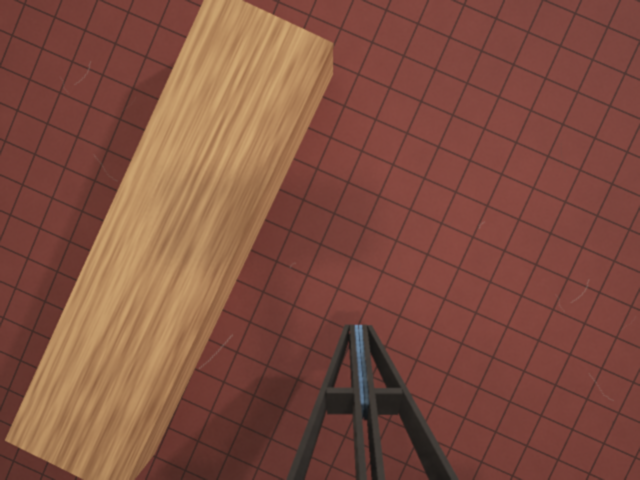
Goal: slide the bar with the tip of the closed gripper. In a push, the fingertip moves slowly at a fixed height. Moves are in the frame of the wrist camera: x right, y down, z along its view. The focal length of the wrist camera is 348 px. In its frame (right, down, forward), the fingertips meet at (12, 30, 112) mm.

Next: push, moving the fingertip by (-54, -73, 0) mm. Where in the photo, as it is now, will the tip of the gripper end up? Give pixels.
(189, 105)

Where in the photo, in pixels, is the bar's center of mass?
(179, 245)

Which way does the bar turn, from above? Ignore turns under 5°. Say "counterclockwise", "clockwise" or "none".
counterclockwise

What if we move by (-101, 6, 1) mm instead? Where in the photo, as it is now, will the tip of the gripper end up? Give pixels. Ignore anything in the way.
(43, 352)

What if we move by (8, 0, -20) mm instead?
(394, 353)

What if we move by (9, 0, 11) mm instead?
(381, 325)
